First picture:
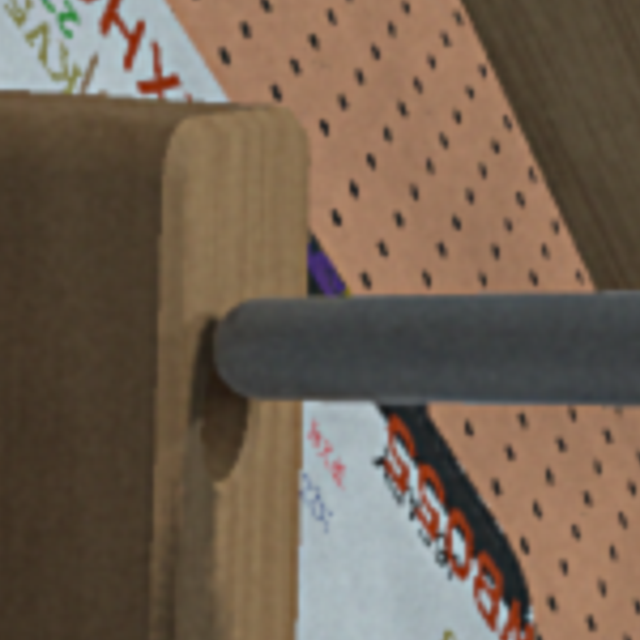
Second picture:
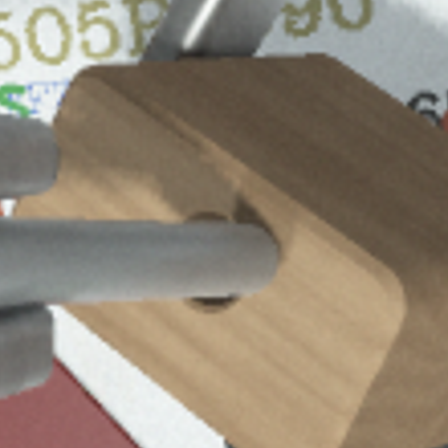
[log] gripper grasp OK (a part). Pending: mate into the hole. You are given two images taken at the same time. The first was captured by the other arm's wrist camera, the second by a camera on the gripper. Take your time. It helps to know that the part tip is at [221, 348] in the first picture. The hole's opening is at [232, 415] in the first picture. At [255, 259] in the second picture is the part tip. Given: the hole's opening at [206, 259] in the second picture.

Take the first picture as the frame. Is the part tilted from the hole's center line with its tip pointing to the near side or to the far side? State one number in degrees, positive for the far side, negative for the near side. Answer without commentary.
12
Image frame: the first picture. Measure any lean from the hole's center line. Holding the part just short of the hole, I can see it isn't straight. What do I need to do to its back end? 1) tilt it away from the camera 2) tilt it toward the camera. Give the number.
1
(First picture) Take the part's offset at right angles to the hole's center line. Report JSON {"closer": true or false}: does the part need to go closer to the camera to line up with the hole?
{"closer": false}
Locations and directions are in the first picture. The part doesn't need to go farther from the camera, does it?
Yes, it does.
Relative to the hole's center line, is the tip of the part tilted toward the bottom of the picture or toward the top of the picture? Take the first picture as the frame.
Down
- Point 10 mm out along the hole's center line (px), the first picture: [402, 437]
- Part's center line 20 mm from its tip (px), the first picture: [554, 348]
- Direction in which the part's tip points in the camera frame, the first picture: [-0.75, 0.10, 0.65]
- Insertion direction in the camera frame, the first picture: [-0.86, -0.03, 0.51]
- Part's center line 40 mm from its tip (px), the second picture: [44, 261]
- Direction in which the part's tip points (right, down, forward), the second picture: [0.45, 0.15, 0.88]
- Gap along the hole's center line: 0.4 mm
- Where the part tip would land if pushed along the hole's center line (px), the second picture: [258, 258]
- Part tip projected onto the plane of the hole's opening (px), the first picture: [214, 348]
